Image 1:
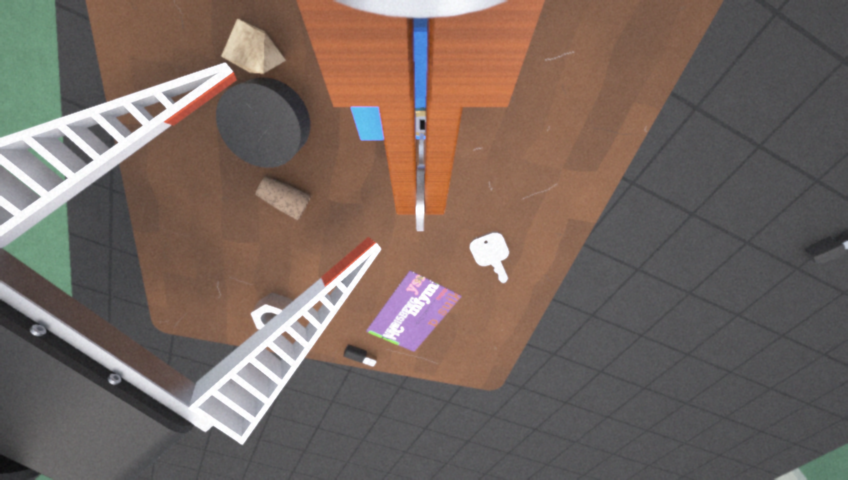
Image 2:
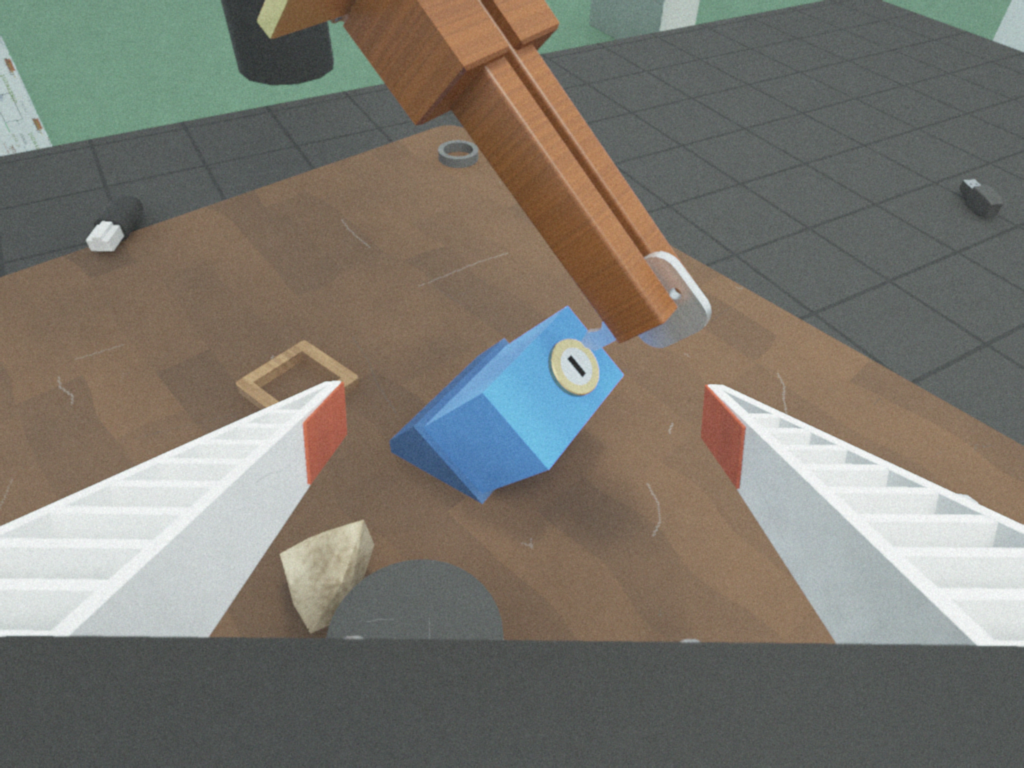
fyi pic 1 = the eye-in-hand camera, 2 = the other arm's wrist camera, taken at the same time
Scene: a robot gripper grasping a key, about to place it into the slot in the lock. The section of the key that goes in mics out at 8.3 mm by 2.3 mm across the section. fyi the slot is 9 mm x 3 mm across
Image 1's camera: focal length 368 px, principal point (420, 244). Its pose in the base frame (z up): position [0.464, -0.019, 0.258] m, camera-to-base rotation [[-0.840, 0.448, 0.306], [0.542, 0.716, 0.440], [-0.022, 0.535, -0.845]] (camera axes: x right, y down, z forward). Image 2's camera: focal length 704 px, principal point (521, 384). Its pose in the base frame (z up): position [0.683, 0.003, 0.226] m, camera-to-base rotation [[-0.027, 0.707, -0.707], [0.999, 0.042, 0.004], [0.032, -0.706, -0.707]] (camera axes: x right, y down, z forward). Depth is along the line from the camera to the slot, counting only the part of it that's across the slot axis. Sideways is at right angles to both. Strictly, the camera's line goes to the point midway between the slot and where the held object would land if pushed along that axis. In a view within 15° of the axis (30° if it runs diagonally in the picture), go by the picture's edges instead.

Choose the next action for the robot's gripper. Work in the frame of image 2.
Move the key 6.0 mm down in the image and 1.7 mm away from the camera. Then push it straight in.

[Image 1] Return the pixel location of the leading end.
(421, 134)

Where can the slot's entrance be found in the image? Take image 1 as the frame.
(422, 124)

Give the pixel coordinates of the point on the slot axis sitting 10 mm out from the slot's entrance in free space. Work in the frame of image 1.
(422, 140)

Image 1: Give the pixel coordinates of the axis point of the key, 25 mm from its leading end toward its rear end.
(420, 176)

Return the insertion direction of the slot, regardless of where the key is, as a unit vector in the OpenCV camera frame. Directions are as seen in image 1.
[0.00, -0.94, 0.33]

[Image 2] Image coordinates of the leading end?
(584, 342)

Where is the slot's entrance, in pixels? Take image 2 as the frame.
(576, 366)

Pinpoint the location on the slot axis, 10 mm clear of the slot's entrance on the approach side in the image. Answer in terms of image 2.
(593, 357)

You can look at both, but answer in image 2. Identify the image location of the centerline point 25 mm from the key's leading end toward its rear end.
(631, 316)

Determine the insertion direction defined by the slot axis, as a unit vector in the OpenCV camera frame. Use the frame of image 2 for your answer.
[-0.55, 0.30, 0.78]

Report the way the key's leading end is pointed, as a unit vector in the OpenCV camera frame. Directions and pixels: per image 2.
[-0.54, 0.29, 0.79]

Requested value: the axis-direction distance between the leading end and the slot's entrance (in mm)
11.0

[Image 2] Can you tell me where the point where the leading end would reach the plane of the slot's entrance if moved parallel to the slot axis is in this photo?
(565, 353)

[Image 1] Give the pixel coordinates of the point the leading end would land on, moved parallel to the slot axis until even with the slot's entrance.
(421, 117)
